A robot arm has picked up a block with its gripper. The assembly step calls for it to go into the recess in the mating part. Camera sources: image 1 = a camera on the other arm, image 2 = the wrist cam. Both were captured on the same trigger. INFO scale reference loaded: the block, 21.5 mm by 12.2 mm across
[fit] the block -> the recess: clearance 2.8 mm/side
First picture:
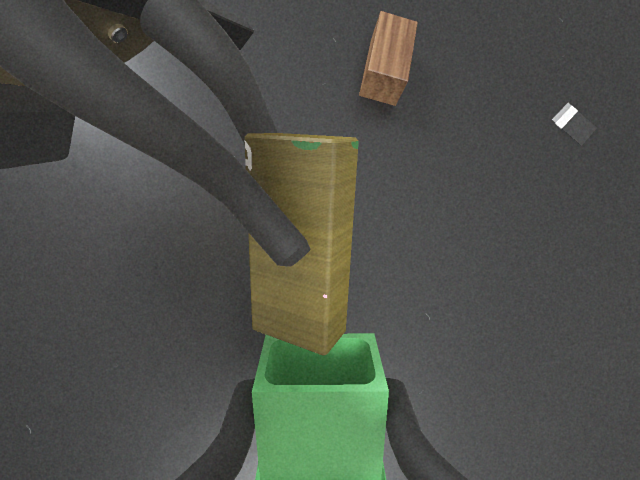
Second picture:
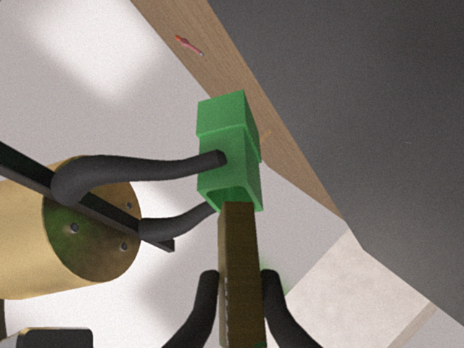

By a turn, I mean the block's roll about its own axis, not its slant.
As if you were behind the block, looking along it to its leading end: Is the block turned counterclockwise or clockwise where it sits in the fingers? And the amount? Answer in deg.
Clockwise, 12 degrees
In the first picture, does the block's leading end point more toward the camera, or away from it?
Away
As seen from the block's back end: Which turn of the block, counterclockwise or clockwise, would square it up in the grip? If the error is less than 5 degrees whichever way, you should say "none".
Counterclockwise
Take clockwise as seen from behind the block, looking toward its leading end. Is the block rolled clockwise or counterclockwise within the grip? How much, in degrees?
Clockwise, 12 degrees
